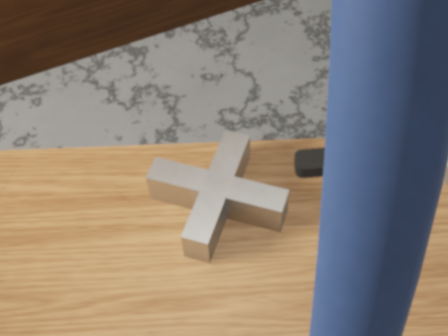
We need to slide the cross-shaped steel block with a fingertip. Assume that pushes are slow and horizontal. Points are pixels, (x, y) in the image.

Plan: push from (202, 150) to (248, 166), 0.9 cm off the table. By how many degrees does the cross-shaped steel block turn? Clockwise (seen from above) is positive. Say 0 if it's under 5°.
33
